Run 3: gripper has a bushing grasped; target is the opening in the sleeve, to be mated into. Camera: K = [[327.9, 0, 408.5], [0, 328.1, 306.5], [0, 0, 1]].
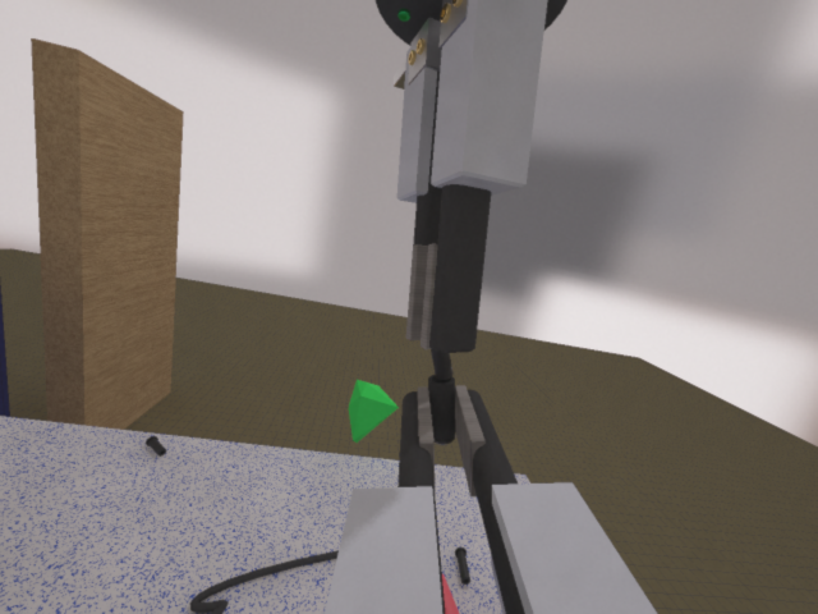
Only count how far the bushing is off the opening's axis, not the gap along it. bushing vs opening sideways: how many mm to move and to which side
1 mm, left

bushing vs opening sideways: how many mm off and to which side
1 mm, right

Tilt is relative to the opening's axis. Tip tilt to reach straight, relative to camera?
8° toward the camera.

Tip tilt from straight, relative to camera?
8° away from the camera.

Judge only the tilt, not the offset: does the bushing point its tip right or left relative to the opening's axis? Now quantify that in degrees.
Right, 8°

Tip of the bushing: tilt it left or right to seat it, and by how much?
Left by 8°
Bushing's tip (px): (444, 374)
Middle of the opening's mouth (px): (441, 378)
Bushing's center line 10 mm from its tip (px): (440, 355)
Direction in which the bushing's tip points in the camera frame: [0.18, 0.92, 0.34]
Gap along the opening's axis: 2 mm
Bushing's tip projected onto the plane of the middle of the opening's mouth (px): (444, 378)
